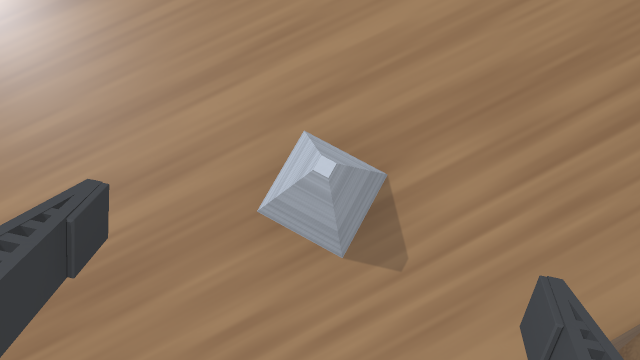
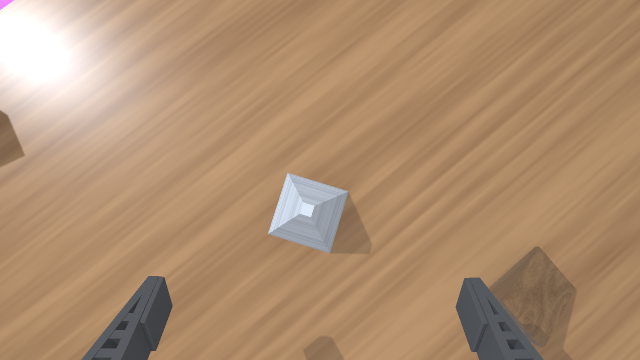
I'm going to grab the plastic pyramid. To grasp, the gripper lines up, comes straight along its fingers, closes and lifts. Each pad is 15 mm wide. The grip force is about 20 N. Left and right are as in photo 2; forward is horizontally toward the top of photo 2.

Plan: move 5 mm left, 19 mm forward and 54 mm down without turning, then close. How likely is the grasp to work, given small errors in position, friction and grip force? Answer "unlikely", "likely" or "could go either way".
unlikely

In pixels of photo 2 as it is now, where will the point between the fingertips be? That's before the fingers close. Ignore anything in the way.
(303, 235)

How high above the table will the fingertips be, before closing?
13 mm

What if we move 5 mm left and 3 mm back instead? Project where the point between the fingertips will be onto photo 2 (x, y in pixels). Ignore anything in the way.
(301, 301)

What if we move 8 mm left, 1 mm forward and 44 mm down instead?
(298, 274)

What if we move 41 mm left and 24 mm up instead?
(175, 305)

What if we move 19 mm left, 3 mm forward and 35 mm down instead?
(271, 272)

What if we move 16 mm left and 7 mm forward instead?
(268, 271)

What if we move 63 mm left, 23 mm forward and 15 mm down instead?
(155, 225)
